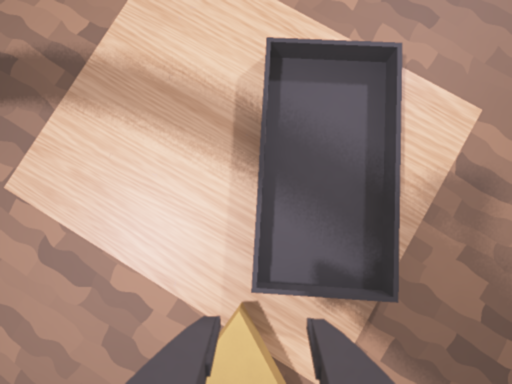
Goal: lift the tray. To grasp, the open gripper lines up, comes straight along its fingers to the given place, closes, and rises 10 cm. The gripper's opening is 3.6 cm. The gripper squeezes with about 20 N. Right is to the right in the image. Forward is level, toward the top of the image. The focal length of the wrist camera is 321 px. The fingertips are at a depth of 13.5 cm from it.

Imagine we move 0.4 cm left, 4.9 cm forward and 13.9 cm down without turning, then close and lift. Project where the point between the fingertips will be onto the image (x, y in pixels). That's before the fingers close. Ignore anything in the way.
[259, 215]

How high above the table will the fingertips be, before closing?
0.8 cm

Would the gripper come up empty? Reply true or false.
false

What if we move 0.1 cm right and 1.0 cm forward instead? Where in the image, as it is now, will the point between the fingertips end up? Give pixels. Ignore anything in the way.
[265, 296]

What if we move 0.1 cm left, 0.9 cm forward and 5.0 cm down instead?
[262, 279]

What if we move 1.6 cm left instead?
[225, 321]
